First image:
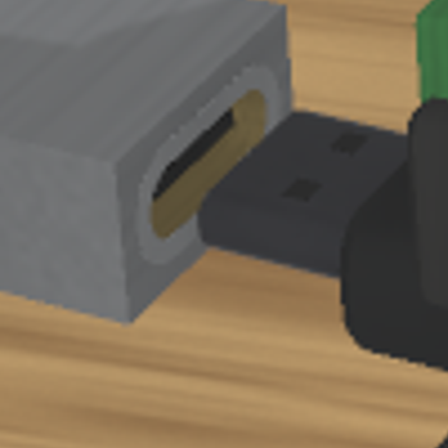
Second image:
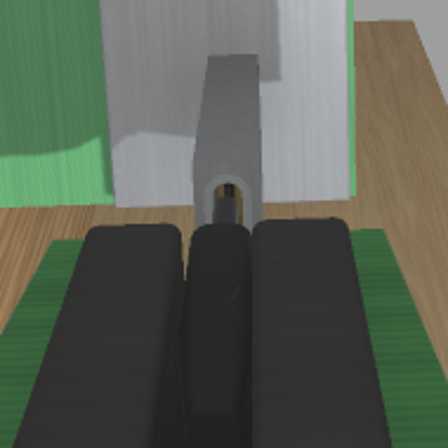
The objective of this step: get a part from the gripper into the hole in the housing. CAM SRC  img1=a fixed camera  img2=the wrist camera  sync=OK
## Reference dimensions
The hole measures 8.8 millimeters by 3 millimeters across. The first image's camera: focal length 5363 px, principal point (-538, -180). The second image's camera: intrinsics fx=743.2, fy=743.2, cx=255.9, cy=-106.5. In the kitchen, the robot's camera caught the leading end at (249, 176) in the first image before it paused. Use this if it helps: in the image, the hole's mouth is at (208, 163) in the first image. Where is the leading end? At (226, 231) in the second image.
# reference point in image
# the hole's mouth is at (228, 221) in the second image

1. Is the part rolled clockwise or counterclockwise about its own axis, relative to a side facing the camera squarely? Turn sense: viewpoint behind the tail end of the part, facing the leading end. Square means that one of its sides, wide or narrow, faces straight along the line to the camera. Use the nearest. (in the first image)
Counterclockwise

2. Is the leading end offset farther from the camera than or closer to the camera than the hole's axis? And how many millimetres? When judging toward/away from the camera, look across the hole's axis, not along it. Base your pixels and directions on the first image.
Farther, 0.1 mm

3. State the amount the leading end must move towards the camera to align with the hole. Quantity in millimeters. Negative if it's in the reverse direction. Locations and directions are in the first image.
0.1
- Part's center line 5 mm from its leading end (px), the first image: (368, 204)
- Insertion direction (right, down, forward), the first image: [-0.79, -0.17, 0.58]
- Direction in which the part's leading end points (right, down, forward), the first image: [-0.79, -0.17, 0.59]
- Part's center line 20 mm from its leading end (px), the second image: (217, 400)
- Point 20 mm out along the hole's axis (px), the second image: (220, 381)
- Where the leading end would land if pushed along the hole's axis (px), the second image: (227, 221)
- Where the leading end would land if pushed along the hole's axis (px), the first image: (209, 166)
